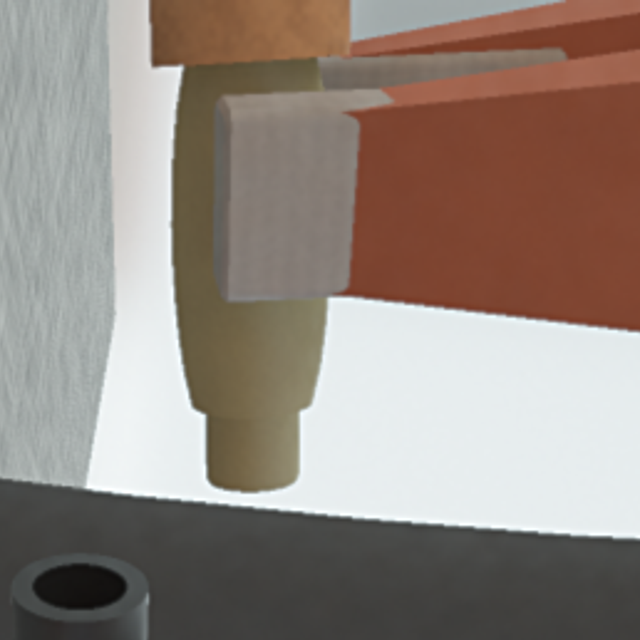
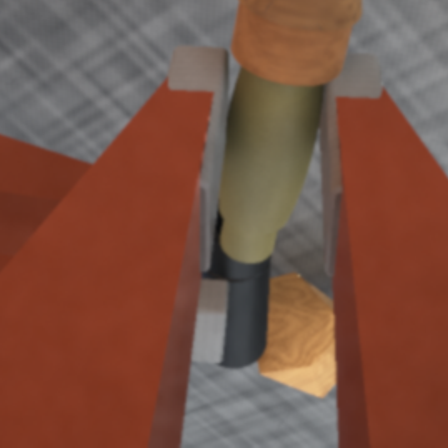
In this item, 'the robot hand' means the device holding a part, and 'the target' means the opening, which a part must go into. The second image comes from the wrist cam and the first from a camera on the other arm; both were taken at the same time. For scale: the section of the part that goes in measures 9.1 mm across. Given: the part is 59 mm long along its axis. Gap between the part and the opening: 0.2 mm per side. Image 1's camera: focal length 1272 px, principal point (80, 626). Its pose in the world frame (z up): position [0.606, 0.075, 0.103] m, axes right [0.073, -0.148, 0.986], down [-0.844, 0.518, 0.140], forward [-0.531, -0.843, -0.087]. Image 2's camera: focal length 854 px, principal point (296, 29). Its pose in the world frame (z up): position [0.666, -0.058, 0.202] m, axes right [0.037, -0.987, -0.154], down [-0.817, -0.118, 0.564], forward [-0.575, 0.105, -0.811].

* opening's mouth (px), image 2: (236, 220)
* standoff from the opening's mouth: 10.5 mm
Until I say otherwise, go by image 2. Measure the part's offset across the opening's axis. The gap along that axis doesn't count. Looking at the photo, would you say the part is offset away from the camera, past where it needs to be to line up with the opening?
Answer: No
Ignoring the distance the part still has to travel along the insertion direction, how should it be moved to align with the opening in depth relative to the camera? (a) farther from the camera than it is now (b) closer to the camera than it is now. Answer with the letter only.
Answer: a
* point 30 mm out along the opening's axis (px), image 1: (80, 289)
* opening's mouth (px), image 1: (80, 586)
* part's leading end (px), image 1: (252, 479)
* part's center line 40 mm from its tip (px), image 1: (249, 28)
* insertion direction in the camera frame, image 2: [-0.05, 0.86, 0.51]
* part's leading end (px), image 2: (246, 244)
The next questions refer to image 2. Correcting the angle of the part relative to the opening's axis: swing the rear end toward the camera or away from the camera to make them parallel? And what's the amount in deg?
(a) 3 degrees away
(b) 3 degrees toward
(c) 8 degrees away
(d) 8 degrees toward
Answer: b
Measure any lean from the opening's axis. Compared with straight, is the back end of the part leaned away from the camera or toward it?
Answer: Away from the camera
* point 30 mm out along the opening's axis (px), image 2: (238, 92)
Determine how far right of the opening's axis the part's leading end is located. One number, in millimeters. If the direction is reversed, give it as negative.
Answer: 1.8
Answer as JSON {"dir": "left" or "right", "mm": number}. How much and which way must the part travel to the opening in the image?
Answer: {"dir": "left", "mm": 1.8}
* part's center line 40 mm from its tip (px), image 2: (290, 40)
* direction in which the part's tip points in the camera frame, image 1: [0.06, 0.92, 0.40]
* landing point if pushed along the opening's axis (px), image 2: (245, 288)
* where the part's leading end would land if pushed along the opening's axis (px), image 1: (245, 573)
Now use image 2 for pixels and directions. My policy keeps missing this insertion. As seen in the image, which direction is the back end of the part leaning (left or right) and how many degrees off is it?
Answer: Right, 8 degrees
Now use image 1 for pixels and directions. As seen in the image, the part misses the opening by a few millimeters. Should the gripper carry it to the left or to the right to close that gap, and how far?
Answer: To the left, 16.6 mm
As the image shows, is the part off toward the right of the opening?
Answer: Yes
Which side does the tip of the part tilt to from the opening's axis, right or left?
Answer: right
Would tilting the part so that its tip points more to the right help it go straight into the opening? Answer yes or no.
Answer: no
